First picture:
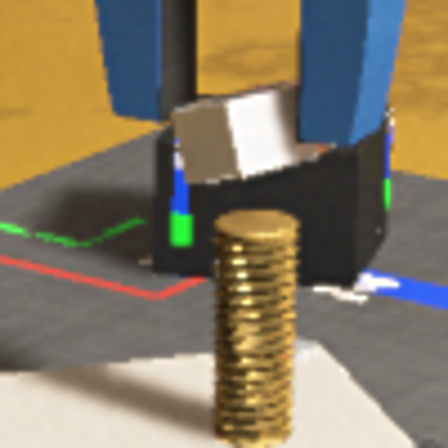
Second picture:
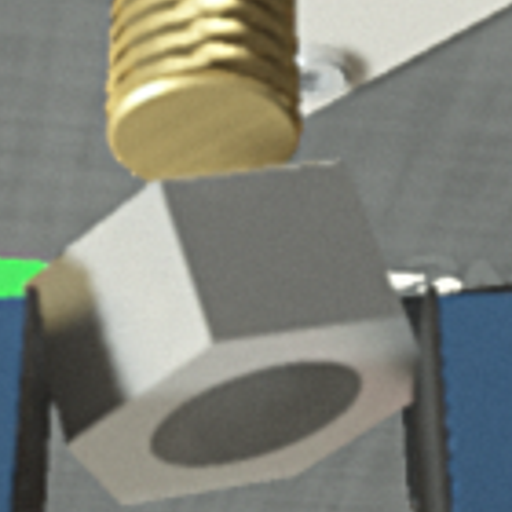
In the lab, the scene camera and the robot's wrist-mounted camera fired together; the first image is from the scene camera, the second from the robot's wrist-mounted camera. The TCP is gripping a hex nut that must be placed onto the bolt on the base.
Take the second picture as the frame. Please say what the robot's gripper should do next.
Swing the hex nut's back end 17° to the left and 5° nearer to the camera, pivoting on its leading end. Move the hex nut 1 mm nearer to the camera. Then push it straight on.
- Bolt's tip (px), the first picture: (256, 221)
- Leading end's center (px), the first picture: (260, 166)
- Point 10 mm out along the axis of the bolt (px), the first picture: (257, 152)
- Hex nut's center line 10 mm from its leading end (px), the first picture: (245, 94)
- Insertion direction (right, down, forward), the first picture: [0.03, 0.88, 0.47]
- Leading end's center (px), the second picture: (204, 259)
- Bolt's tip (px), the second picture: (204, 140)
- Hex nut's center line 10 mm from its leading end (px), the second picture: (255, 412)
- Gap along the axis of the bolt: 8 mm
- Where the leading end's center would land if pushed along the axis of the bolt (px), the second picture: (204, 151)
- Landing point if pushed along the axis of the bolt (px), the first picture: (259, 219)
